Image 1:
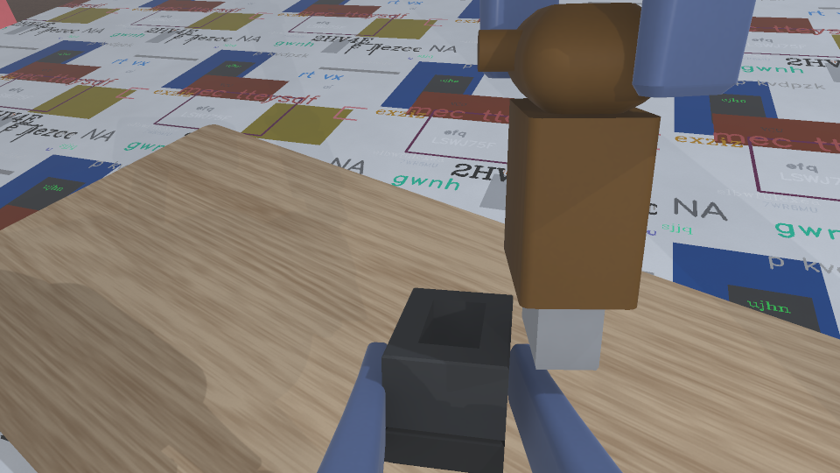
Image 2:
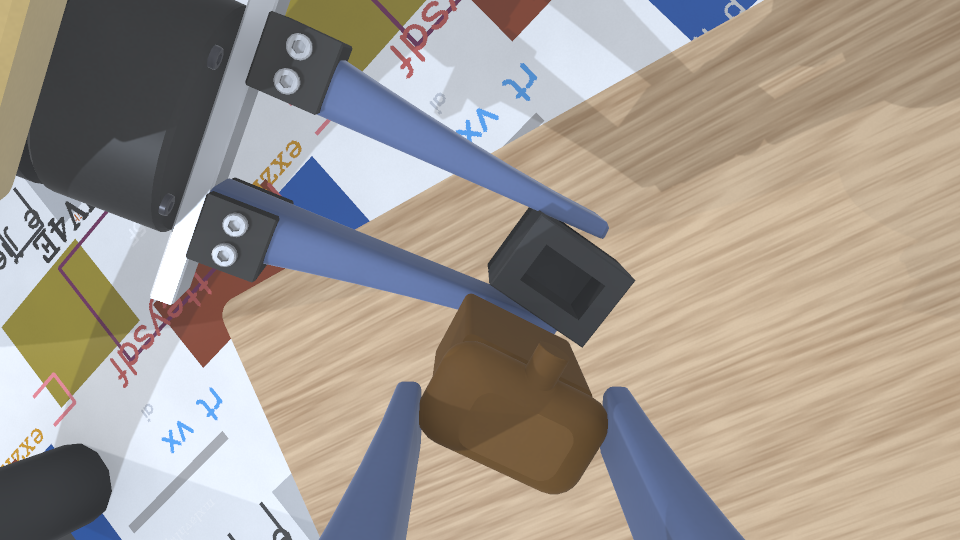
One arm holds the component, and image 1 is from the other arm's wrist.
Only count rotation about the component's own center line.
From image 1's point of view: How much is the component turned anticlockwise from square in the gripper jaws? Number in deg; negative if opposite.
-26

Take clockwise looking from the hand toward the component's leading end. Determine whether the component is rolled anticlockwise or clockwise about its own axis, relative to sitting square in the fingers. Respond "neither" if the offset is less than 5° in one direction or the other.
Clockwise

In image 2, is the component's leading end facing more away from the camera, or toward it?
Away

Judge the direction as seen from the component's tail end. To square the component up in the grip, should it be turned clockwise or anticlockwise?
Anticlockwise
